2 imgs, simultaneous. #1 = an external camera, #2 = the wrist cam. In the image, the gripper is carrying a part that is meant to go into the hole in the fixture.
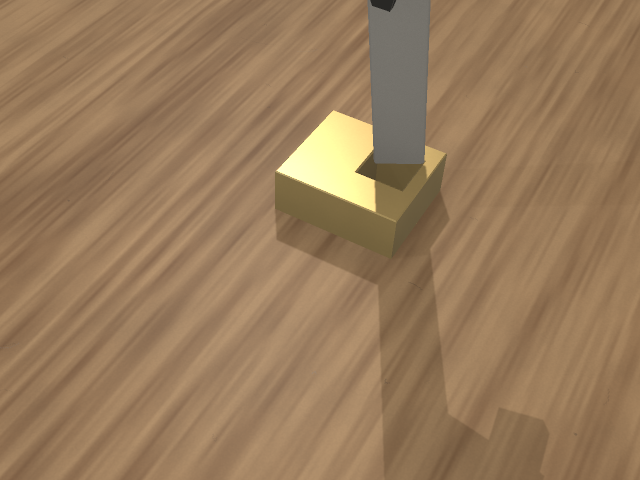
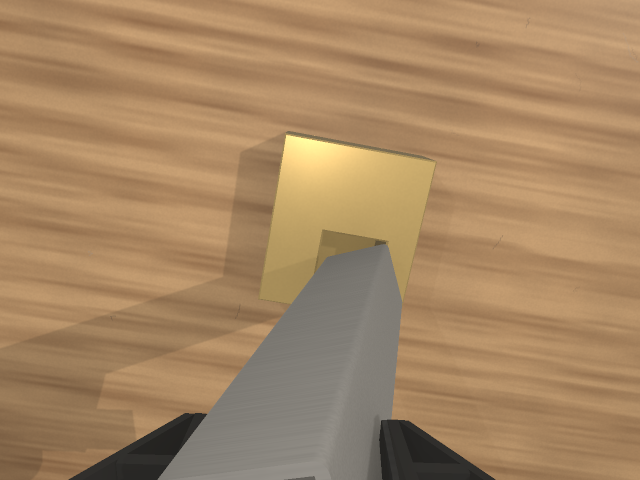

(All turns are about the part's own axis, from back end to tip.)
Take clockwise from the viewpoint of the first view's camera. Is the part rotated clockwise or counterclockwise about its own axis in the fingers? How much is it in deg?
Counterclockwise, 18 degrees

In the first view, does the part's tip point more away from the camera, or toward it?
Away
